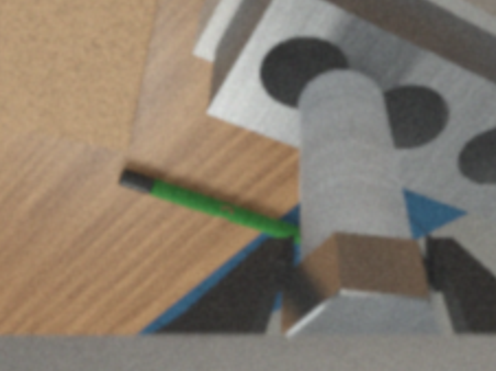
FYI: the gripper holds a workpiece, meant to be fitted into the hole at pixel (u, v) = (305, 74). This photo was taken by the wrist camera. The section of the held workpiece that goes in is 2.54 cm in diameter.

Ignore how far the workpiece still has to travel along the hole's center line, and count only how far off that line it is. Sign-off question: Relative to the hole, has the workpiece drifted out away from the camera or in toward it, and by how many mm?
Out away from the camera, 11 mm
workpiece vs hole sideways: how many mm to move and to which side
10 mm, left
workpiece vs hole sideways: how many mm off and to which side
10 mm, right
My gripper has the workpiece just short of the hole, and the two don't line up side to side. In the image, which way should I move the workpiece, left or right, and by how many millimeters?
Left, 10 mm
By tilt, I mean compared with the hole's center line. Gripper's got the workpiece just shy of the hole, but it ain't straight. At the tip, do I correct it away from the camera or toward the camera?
Toward
